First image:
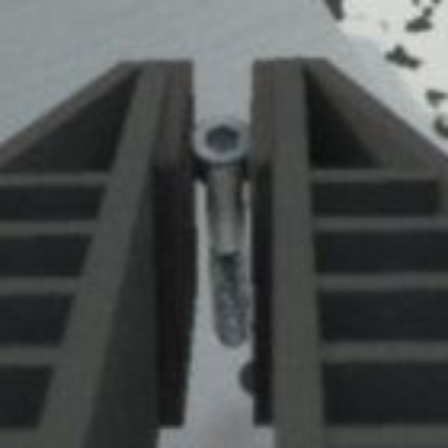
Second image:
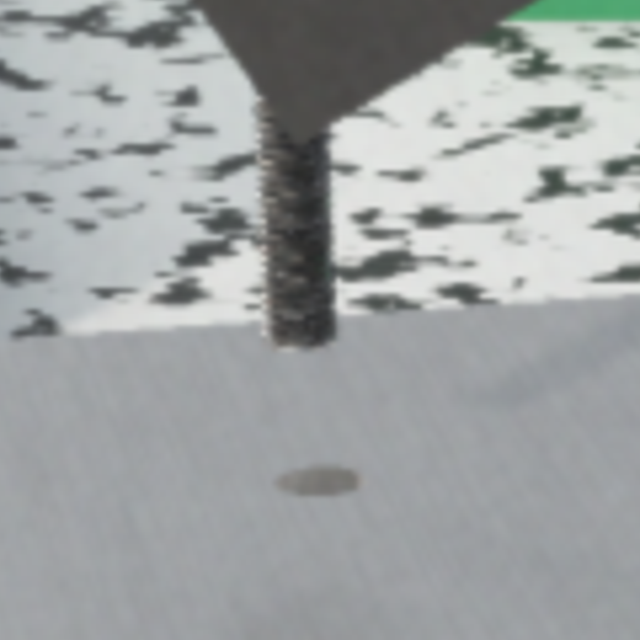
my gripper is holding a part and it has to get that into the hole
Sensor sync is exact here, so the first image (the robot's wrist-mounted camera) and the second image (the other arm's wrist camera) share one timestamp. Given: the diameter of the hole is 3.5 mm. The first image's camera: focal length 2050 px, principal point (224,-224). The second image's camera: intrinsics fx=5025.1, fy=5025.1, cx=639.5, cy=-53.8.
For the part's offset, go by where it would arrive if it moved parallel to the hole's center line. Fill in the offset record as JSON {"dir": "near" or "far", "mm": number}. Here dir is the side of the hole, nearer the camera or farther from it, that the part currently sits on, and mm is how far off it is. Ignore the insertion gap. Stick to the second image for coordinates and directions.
{"dir": "near", "mm": 2}
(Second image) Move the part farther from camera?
Yes
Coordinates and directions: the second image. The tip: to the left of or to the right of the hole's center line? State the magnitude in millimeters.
left, 1 mm
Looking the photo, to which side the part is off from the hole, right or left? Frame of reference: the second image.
Left
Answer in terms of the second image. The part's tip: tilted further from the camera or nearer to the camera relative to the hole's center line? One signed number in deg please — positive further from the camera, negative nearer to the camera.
0
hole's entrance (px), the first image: (260,377)
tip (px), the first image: (231,332)
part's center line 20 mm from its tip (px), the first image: (223,170)
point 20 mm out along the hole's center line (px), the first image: (254,226)
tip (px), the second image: (300,342)
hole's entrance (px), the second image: (320,481)
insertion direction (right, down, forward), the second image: [0.01, 0.98, 0.22]
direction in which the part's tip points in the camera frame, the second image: [0.02, 0.98, 0.22]
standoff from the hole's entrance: 6 mm
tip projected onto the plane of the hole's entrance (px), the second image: (303,498)
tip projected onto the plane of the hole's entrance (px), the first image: (234,376)
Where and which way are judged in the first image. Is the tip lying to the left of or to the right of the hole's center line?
left
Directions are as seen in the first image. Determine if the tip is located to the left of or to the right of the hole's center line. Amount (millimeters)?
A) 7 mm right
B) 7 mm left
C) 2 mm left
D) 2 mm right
C
